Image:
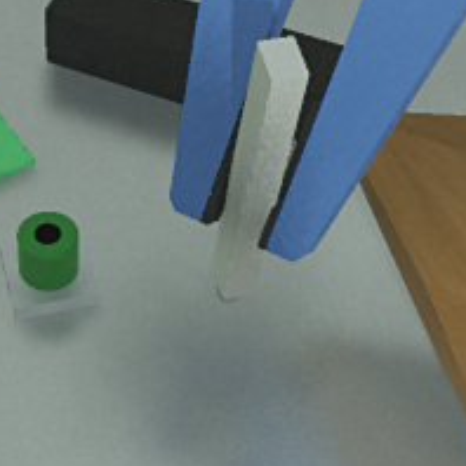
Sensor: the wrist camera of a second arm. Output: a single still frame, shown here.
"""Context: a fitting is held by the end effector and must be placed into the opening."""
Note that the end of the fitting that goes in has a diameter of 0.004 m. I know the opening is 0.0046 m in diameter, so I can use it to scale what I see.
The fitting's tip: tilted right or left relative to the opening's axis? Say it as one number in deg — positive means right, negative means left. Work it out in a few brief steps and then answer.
Tip at x=227, y=297
50 mm back along its center line: x=279, y=74
If it were straight, that would be at x=257, y=65
The difference has a component of 22.0 px right
At about 7.86 px/mm, that's 22.0 / 7.86 = 2.8 mm
Its tail end leans asin(2.8 / 50) = 3° that way, so its tip points left
So: -3
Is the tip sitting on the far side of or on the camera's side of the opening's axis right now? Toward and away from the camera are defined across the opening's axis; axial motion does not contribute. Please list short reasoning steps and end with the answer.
Tip at x=227, y=297, opening at x=47, y=233
Gap along the axis ≈ 2.6 mm
Pushed straight in, it lands at x=226, y=306
Its miss has a component of 66.8 px towards the camera
Scale that way ≈ 4.97 px/mm
Offset = 66.8 / 4.97 = 13.4 mm
So: Camera's side
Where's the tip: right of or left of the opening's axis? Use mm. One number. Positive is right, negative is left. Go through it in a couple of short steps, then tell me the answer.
Tip at x=227, y=297, opening at x=47, y=233
Gap along the axis ≈ 2.6 mm
Pushed straight in, it lands at x=226, y=306
Its miss has a component of 181.5 px right
Scale that way ≈ 6.25 px/mm
Offset = 181.5 / 6.25 = 29.0 mm
So: 29.0
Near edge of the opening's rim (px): x=46, y=244
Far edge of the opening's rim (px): x=48, y=222
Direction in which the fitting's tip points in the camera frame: [-0.01, 0.50, 0.87]
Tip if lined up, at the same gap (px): x=47, y=223
